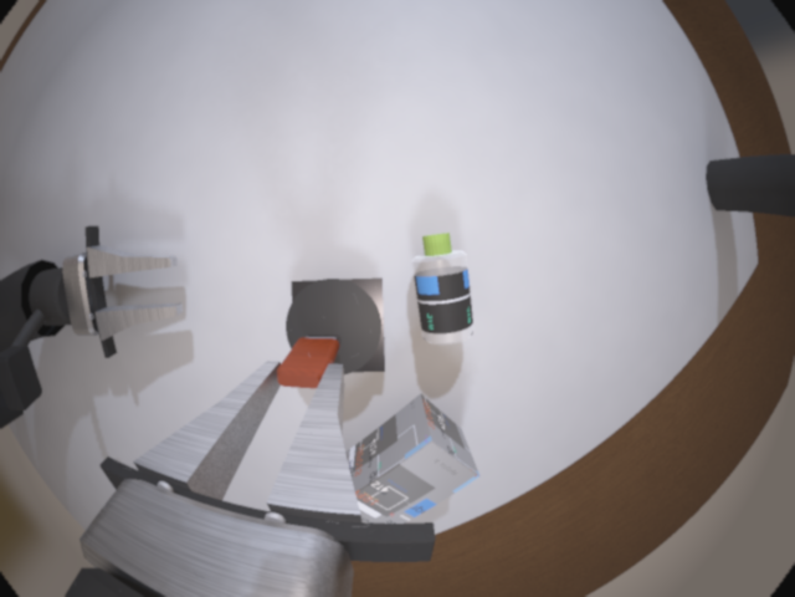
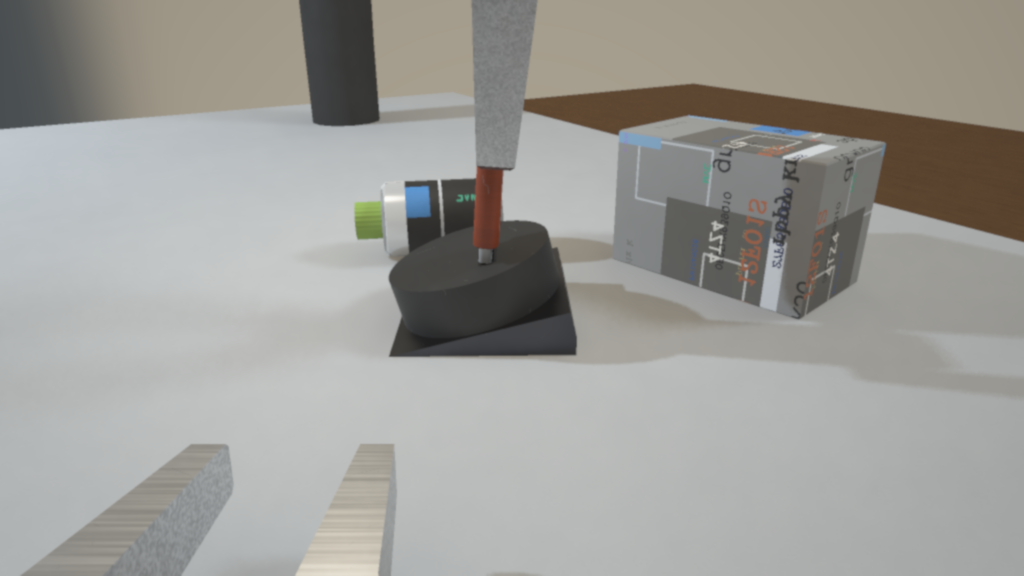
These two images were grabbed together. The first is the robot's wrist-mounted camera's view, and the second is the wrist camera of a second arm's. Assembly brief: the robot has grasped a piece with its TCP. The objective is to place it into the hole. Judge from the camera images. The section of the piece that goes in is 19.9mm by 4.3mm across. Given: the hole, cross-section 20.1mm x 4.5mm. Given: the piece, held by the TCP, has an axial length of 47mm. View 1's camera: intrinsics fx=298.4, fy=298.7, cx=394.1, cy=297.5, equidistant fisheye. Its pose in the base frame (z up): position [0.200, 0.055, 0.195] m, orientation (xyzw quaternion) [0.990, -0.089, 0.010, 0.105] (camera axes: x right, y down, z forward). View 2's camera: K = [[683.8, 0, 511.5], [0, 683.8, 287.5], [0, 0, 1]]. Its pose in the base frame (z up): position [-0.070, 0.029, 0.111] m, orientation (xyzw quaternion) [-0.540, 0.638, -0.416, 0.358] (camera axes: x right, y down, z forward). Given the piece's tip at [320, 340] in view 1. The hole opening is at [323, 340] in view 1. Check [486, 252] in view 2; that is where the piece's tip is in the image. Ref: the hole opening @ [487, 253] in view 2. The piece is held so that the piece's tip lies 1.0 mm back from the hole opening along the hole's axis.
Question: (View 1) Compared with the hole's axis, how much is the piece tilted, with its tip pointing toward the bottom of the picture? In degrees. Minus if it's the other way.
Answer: -19
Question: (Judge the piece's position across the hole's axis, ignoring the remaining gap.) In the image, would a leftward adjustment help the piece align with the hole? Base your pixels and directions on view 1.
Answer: No
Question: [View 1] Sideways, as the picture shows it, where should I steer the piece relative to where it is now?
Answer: Further right
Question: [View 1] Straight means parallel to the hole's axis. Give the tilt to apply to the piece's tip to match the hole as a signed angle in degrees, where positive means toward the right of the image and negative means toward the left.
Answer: -2°
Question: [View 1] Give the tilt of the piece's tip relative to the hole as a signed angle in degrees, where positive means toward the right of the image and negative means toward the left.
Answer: +2°
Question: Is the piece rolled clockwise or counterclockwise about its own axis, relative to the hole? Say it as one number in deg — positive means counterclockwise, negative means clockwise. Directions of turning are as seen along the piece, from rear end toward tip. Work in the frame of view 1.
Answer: -1
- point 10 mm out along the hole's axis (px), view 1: [319, 341]
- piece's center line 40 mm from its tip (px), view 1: [302, 373]
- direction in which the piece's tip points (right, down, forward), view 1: [0.00, -0.28, 0.96]
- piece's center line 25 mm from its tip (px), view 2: [489, 182]
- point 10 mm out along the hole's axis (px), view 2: [479, 227]
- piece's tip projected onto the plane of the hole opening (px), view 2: [487, 255]
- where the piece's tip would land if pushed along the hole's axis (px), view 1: [321, 339]
